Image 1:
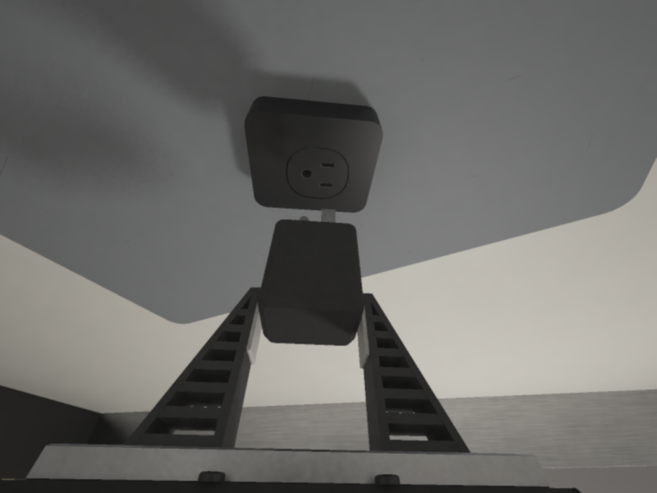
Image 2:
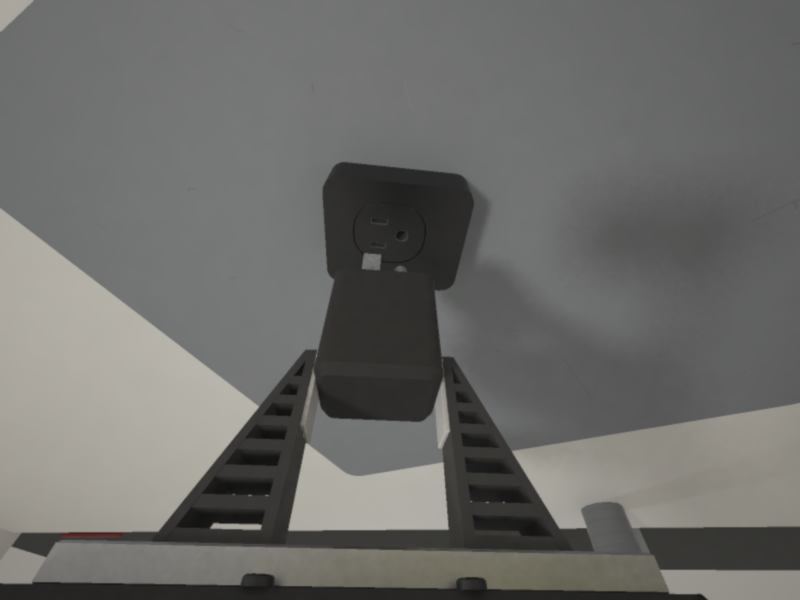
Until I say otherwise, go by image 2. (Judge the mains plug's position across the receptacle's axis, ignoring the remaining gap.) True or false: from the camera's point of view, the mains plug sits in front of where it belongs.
True
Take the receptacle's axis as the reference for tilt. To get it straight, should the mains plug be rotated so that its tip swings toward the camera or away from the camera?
Away from the camera
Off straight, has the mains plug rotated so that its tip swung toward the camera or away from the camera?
Toward the camera
